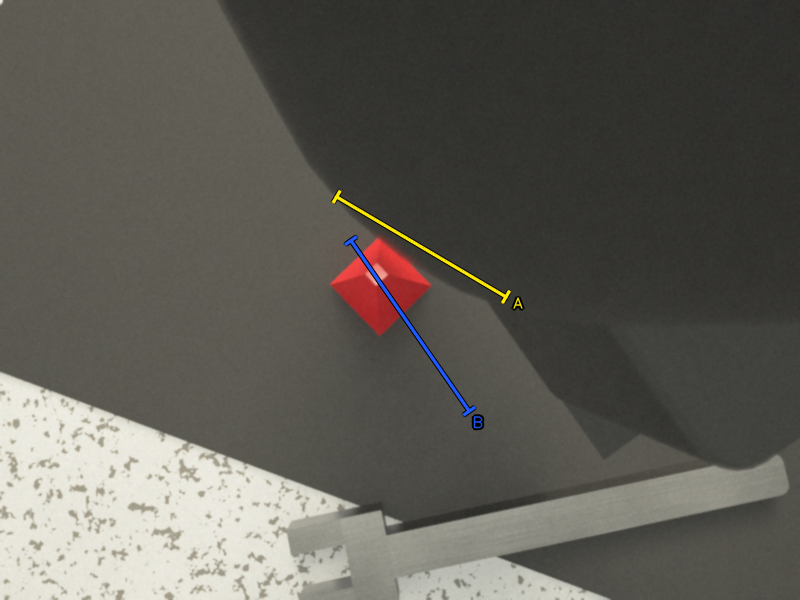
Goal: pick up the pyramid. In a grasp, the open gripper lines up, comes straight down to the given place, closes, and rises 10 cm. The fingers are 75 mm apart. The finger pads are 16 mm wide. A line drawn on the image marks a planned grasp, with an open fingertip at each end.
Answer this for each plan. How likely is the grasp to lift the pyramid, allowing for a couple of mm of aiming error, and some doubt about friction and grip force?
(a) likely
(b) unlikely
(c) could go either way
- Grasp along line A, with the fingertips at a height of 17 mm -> b
